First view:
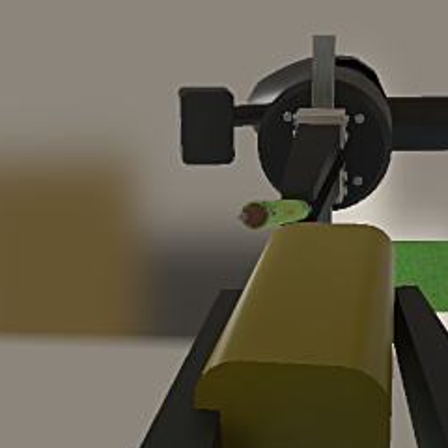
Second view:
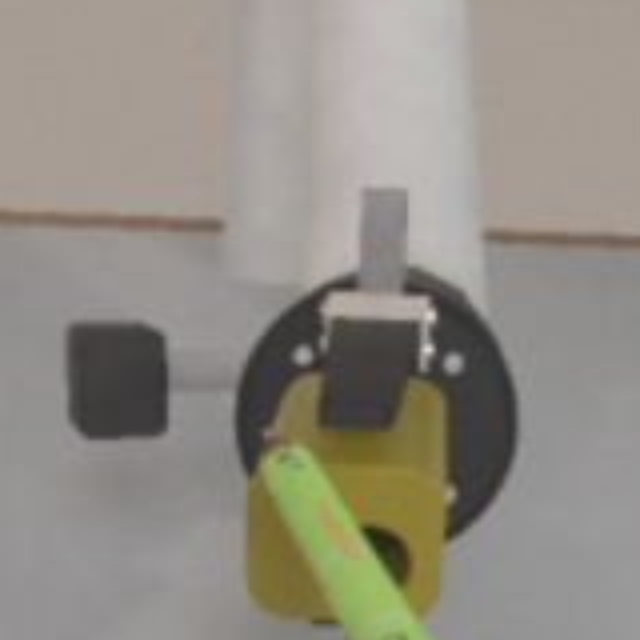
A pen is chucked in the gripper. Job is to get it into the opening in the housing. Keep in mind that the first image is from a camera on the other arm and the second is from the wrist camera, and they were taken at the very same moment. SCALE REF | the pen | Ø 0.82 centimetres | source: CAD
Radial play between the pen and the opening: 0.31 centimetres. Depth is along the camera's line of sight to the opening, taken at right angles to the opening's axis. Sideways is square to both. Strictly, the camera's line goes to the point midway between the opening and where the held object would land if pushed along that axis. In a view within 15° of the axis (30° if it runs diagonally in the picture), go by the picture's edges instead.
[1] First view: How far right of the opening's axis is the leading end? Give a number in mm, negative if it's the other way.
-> -33.2

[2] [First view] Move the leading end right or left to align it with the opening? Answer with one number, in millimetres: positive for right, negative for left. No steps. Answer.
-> 33.2

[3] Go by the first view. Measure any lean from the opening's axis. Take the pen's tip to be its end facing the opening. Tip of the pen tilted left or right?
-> Left

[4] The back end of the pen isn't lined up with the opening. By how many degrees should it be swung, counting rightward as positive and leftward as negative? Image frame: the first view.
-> -7°

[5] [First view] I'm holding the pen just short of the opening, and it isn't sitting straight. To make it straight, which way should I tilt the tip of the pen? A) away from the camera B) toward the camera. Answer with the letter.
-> A

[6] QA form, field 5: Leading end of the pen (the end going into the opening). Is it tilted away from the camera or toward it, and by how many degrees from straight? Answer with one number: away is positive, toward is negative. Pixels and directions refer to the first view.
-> -16°

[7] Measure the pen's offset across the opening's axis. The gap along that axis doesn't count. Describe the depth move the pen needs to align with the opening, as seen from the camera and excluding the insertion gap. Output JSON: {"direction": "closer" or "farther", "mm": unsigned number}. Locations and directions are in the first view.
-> {"direction": "farther", "mm": 5.5}

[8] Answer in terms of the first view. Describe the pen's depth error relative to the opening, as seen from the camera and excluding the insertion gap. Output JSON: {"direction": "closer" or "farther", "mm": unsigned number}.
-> {"direction": "closer", "mm": 5.5}
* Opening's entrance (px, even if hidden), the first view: (345, 310)
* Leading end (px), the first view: (238, 217)
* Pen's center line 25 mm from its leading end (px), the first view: (259, 214)
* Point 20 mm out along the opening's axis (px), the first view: (351, 276)
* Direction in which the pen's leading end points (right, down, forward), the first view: [-0.15, 0.09, -0.99]
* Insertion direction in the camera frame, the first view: [-0.13, 0.38, -0.92]
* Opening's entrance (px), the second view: (370, 565)
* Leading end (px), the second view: (266, 431)
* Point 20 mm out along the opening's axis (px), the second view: (364, 610)
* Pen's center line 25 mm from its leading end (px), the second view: (297, 485)
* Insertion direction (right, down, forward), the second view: [0.02, -0.36, 0.93]
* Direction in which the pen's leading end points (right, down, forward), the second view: [-0.28, -0.38, 0.88]
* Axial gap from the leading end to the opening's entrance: 16.5 mm
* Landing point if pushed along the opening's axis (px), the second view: (277, 403)
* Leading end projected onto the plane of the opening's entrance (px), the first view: (222, 240)
